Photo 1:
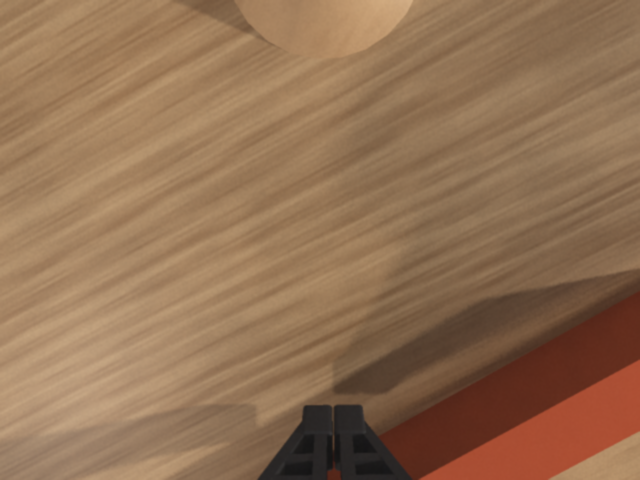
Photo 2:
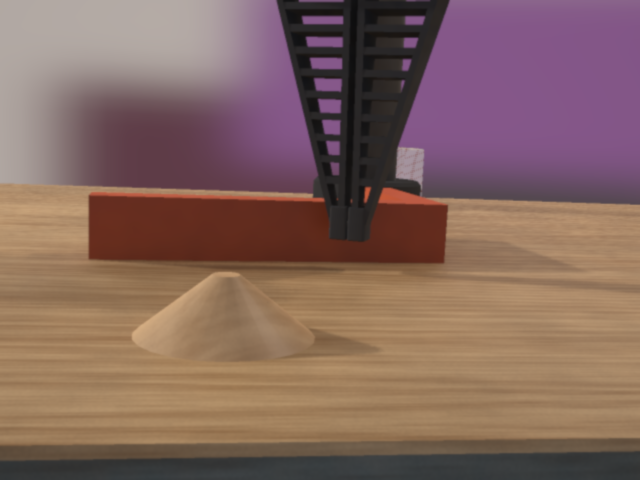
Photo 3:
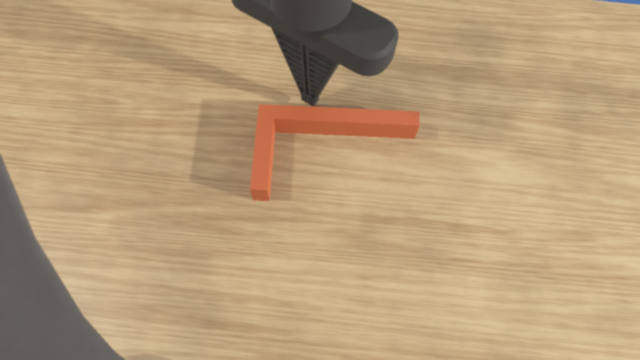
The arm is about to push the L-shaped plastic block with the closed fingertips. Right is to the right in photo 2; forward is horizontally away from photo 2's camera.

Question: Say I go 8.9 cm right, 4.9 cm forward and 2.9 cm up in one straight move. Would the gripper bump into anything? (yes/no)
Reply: yes
